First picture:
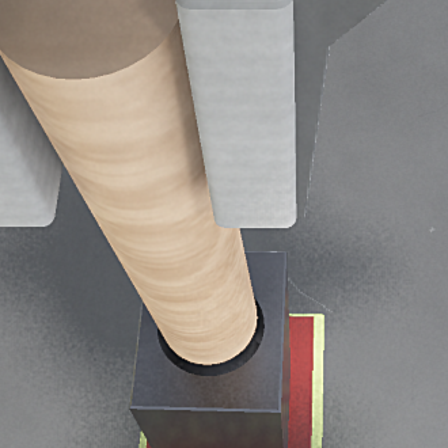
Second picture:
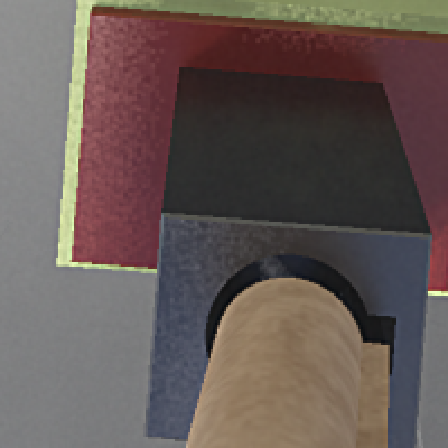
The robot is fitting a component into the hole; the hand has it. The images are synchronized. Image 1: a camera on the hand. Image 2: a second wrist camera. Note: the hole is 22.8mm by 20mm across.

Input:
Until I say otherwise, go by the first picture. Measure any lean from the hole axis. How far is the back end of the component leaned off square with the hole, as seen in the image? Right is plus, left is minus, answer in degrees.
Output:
-3°
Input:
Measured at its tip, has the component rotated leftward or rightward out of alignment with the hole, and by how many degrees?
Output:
Rightward, 3°
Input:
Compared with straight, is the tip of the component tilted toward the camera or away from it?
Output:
The tip is tilted 6° away from the camera.
